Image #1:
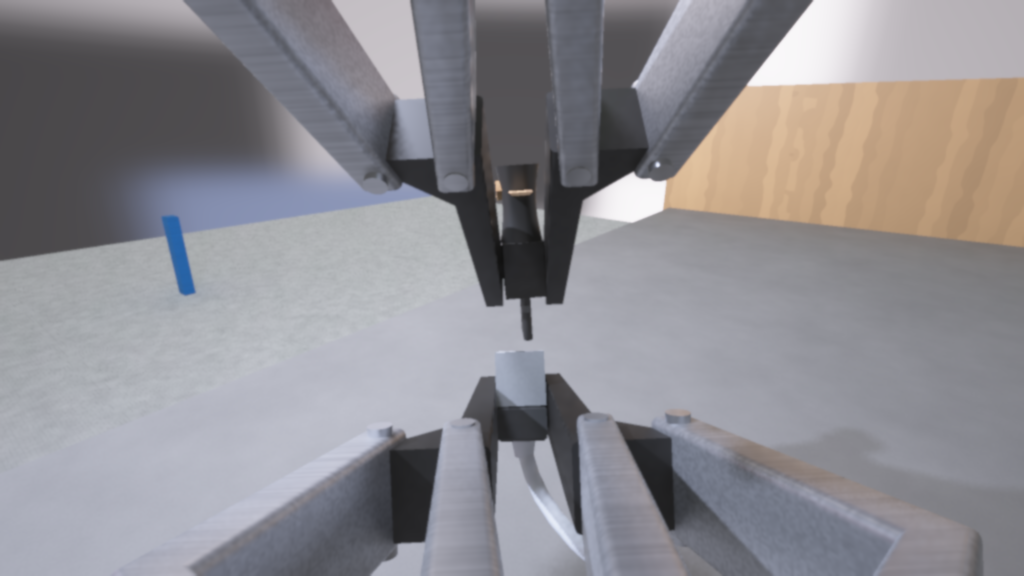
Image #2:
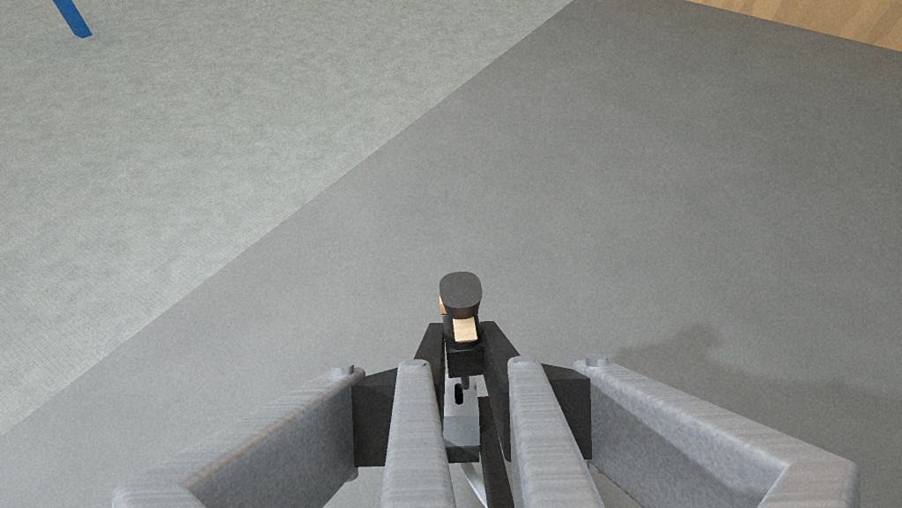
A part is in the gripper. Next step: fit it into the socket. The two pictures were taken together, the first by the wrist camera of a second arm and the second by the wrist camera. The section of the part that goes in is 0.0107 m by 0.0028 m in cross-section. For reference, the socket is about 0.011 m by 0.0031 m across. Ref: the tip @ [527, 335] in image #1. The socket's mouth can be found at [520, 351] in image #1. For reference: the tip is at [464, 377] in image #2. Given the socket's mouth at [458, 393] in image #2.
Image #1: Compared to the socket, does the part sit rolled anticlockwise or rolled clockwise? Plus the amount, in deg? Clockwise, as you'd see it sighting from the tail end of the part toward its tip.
anticlockwise, 4 deg

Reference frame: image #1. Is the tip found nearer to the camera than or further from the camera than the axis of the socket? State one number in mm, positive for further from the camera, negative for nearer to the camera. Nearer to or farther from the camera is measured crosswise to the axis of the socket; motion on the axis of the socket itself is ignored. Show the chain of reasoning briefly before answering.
Image #1: tip at [527, 335], socket at [520, 351]
Image #2: tip at [464, 377], socket at [458, 393]
Let g be the gap along the axis, d the offset away from image #1's camera, and s the offset to the right in image #1
s ≈ 2.3 mm
In image #1 it looks 4.8 mm out along the axis: 1.0 g + 0.01 d = 4.8
In image #2 it looks 5.7 mm out along the axis: 0.73 g + 0.68 d + 0.02 s = 5.7
Solving: g = 4.8 mm, d = 3.2 mm
Answer: 3.2

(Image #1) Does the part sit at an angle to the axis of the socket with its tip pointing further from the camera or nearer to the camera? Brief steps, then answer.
If it were straight, the part would be seen about 91° from end-on
It's seen about 71° from end-on
Its tail end leans 91 - 71 = 20° nearer to the camera, so its tip points further from the camera
Answer: further

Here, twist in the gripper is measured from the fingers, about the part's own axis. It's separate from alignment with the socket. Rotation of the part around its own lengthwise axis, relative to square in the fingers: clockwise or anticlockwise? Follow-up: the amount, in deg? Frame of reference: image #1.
anticlockwise, 4 deg

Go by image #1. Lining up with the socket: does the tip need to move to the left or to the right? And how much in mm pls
left, 2.3 mm

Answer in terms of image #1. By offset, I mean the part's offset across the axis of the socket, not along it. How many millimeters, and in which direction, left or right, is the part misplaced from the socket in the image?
2.3 mm, right

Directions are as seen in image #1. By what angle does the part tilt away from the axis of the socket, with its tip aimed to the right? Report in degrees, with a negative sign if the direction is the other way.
1

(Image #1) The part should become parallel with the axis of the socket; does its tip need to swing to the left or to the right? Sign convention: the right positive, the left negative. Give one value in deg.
-1

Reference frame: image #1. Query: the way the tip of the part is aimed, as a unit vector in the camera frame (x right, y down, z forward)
[0.07, 0.97, 0.23]

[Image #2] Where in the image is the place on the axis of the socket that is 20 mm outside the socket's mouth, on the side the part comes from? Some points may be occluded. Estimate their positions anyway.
[457, 349]

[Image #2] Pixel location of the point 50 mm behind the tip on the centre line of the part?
[460, 289]

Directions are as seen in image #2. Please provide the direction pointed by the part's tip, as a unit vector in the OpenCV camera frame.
[0.04, 0.71, 0.70]

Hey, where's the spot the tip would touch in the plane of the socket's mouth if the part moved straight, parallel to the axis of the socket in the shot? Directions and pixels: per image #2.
[464, 387]

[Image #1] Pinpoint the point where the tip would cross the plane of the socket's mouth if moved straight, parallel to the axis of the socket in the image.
[527, 350]
